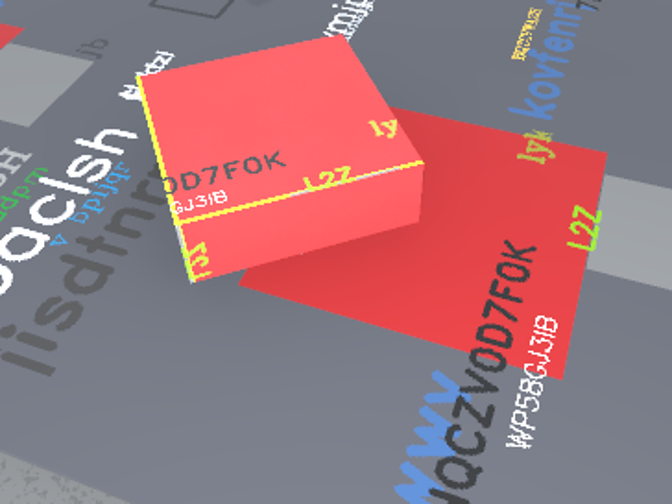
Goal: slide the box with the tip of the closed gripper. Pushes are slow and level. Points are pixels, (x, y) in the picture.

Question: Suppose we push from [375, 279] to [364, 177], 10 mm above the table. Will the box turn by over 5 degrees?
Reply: Yes.
